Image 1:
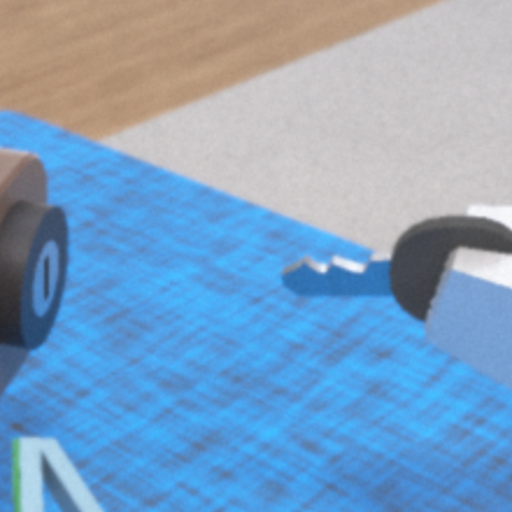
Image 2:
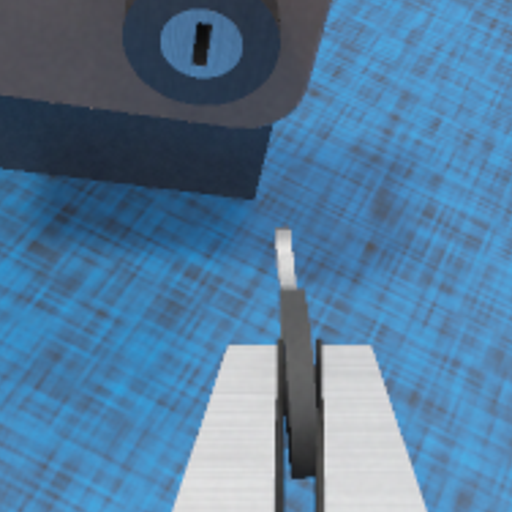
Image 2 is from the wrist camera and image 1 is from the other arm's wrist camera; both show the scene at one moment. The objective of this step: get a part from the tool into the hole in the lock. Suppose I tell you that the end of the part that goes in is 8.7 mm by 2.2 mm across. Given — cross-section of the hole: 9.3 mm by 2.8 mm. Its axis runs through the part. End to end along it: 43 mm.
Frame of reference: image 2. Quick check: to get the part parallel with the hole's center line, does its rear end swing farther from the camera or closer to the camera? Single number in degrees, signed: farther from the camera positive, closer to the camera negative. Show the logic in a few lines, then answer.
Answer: If it were straight, the part would be seen about 49° from end-on
It's seen about 38° from end-on
Its rear end leans 49 - 38 = 11° closer to the camera, so its tip points farther from the camera
=> 11
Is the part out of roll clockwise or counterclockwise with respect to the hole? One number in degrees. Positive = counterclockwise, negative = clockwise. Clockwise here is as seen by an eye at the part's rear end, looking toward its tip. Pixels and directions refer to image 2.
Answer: 12
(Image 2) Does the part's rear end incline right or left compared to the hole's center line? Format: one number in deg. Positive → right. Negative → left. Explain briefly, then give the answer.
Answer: Tip at [282, 233]
30 mm back along its center line: [296, 375]
If it were straight, that would be at [286, 401]
The difference has a component of 8.1 px right
At about 7.43 px/mm, that's 8.1 / 7.43 = 1.1 mm
Its rear end leans asin(1.1 / 30) = 2° that way, so its tip points left
=> 2
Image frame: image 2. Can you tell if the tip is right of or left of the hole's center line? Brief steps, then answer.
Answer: Tip at [282, 233], hole at [201, 44]
Gap along the axis ≈ 42.9 mm
Pushed straight in, it lands at [277, 51]
Its miss has a component of 75.7 px right
Scale that way ≈ 5.58 px/mm
Offset = 75.7 / 5.58 = 13.6 mm
=> right
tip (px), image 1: [282, 276]
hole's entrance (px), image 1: [45, 278]
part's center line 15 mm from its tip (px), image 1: [364, 274]
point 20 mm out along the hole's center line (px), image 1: [146, 295]
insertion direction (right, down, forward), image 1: [-0.93, -0.20, 0.32]
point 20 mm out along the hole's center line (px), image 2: [198, 122]
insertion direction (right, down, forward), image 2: [-0.03, -0.83, 0.56]
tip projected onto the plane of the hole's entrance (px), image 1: [68, 242]
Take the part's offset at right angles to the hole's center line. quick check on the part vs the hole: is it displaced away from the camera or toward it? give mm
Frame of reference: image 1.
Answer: away from the camera, 11.2 mm
